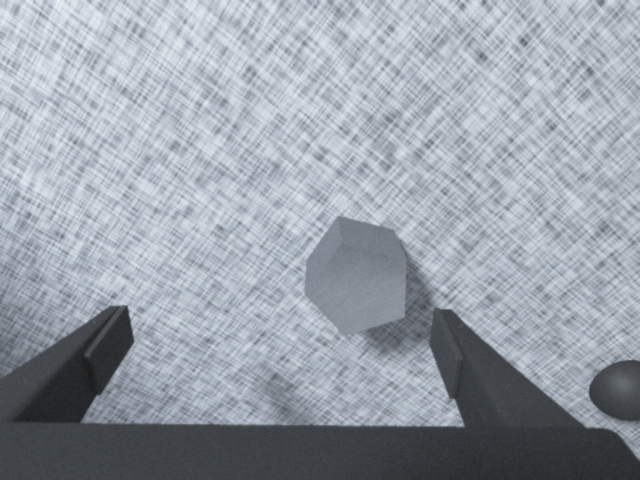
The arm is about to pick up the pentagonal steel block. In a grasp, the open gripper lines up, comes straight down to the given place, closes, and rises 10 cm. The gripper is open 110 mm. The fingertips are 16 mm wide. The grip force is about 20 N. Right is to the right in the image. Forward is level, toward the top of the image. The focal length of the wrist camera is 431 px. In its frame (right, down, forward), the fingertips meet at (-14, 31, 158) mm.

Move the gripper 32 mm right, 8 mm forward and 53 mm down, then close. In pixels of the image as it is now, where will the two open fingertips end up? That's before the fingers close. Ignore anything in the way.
(242, 245) and (474, 248)

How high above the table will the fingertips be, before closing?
12 mm

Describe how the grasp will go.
It's held firmly, and lifts cleanly.
